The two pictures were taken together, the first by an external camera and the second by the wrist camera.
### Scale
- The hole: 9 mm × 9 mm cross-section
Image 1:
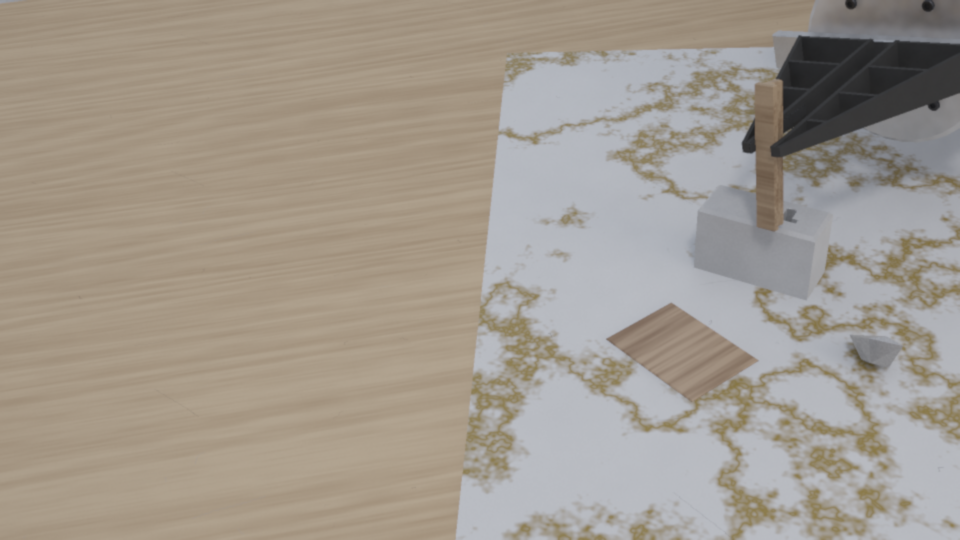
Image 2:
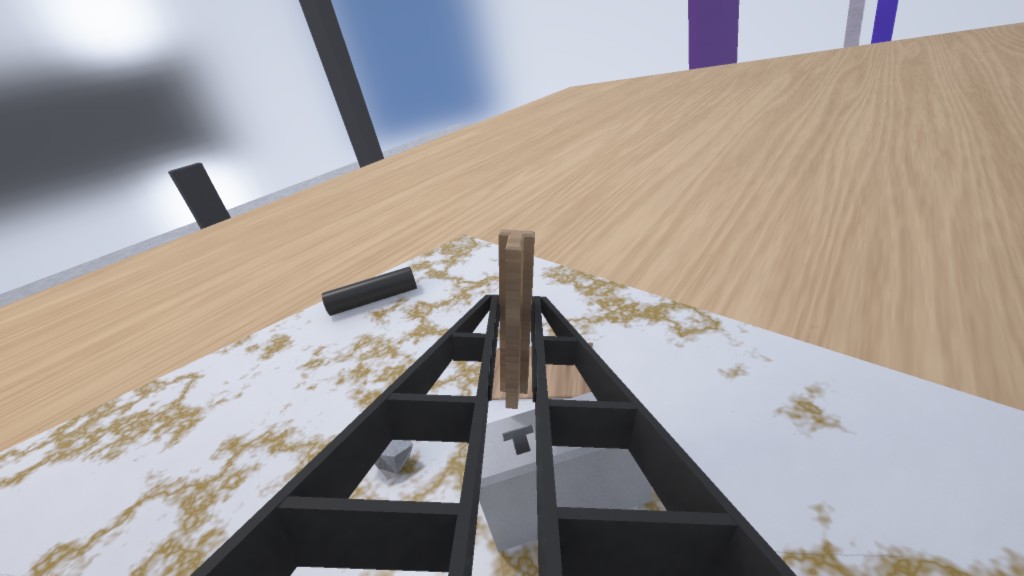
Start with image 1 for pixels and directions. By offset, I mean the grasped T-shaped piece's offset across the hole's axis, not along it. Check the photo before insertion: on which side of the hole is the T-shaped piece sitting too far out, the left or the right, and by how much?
The left, 5 mm
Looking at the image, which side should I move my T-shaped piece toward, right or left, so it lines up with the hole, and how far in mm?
Right, 5 mm
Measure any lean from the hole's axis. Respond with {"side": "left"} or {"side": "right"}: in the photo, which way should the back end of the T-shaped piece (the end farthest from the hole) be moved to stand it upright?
{"side": "right"}
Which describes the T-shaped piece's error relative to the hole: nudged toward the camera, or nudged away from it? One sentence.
It's nudged toward the camera.
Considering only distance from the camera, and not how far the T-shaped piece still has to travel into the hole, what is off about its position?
It is too close to the camera
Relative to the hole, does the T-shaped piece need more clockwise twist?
No.
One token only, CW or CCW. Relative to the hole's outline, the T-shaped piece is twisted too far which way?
CW
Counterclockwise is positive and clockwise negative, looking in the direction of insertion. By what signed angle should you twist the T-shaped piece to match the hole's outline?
+19°
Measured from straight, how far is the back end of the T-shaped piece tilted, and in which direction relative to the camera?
13°, away from the camera
